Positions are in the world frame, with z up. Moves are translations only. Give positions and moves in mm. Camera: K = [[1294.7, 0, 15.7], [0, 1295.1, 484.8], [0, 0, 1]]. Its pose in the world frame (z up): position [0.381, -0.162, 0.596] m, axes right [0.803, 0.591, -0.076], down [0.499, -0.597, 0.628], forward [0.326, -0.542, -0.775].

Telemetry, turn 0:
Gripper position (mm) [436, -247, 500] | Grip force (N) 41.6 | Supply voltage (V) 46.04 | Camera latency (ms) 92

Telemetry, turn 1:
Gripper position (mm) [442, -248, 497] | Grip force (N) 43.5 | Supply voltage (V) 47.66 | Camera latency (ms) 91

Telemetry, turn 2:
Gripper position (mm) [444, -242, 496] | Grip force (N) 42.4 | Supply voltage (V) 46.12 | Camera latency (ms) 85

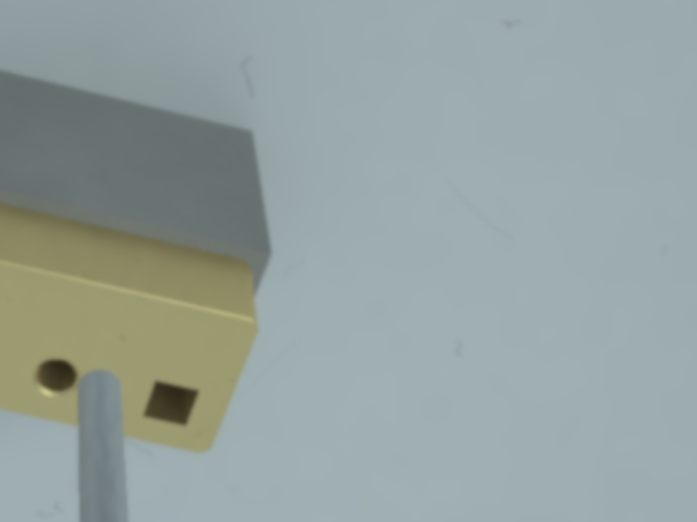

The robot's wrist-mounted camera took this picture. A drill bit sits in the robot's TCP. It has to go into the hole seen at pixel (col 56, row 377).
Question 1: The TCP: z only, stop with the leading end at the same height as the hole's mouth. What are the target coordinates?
[444, -242, 451]
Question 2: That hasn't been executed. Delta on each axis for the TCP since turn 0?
[8, 5, -4]
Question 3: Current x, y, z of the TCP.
[444, -242, 496]
